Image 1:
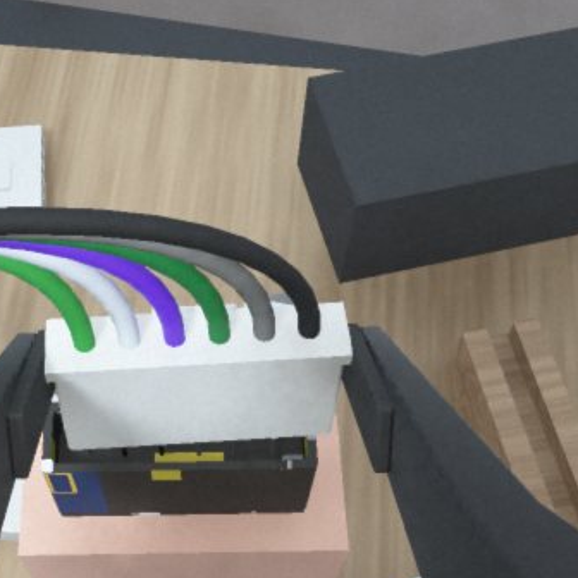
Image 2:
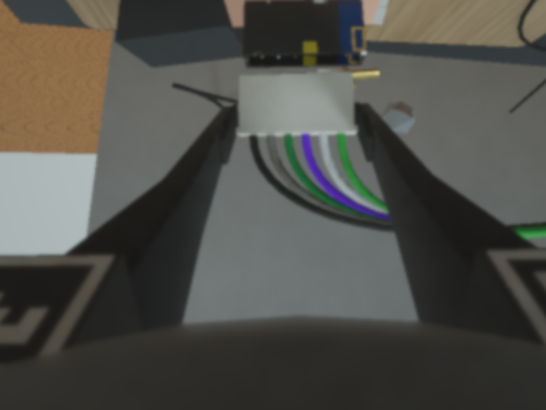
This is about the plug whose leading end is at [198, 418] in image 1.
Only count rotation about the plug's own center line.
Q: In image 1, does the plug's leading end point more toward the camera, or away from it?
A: Away
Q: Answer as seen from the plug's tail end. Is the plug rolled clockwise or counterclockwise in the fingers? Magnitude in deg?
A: Counterclockwise, 3°
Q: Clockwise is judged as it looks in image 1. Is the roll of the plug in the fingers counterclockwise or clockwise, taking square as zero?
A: Counterclockwise
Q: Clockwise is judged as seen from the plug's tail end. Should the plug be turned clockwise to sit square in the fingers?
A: Yes
